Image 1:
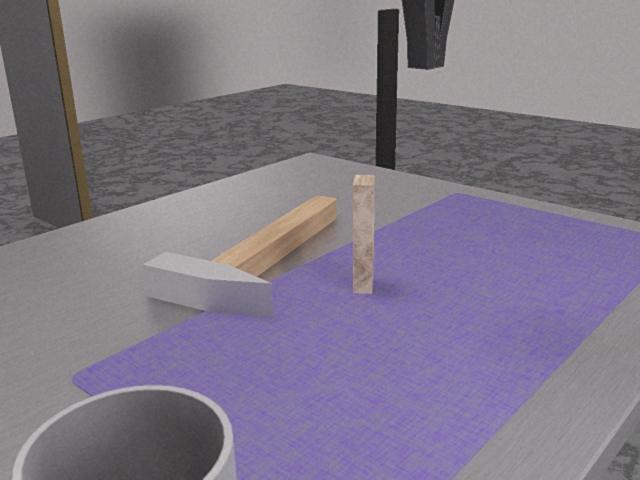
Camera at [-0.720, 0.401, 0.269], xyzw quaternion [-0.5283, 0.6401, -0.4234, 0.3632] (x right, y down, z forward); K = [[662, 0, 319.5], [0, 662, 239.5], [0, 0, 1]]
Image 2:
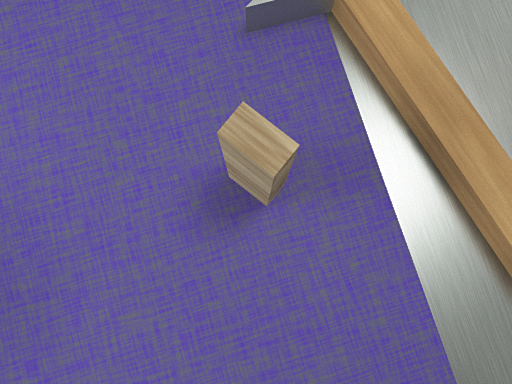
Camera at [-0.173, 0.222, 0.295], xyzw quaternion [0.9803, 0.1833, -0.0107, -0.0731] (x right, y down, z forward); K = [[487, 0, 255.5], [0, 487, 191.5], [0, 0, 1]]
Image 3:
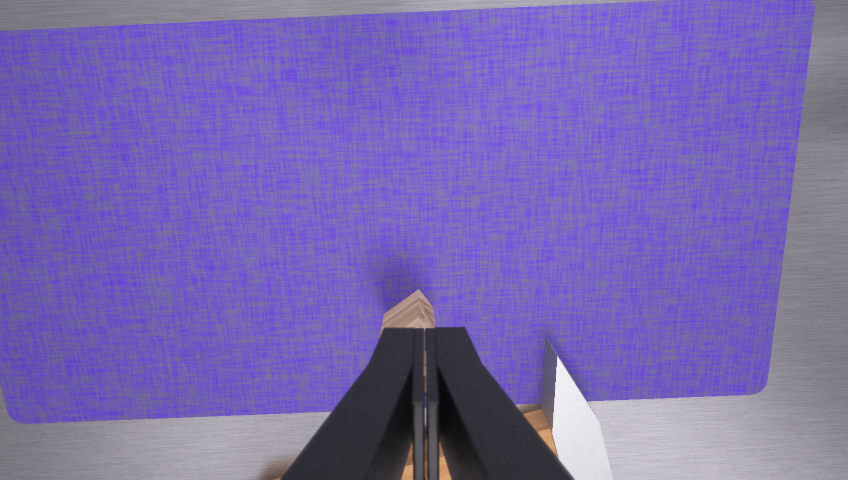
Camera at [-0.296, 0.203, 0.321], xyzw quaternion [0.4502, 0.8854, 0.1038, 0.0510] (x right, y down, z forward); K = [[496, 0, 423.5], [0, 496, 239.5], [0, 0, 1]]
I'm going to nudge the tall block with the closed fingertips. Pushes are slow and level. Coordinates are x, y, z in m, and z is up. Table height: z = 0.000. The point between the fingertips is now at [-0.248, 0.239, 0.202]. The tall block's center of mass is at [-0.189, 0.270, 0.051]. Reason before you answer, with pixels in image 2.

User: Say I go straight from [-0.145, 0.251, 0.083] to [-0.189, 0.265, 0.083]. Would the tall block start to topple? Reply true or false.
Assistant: Center of mass: [257, 164]
Path: [337, 225] to [253, 160]
The push is 0.083 m up, and the edge of the base is 0.015 m past the center of mass.
Tipping takes table friction over about 0.2, and most tables have more.
Answer: true
